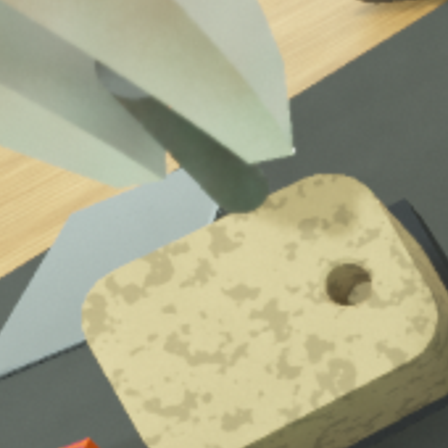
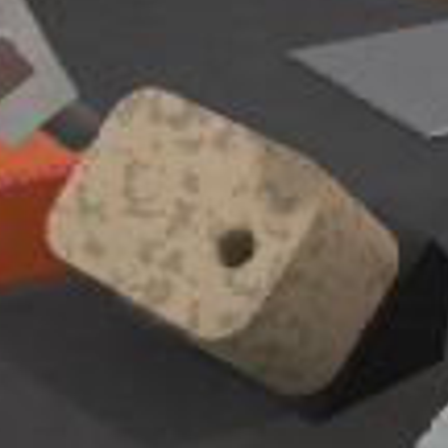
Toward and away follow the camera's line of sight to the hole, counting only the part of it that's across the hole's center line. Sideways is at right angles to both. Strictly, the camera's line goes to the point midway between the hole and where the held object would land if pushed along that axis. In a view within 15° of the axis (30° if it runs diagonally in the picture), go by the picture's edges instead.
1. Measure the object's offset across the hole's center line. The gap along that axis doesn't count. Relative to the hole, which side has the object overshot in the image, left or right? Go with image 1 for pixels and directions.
Right
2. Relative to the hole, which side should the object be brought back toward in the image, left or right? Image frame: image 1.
Left
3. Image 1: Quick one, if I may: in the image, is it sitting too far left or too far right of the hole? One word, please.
right
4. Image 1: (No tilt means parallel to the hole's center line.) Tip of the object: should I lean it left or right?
Right.
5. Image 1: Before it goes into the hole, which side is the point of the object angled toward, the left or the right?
It's angled toward the left.
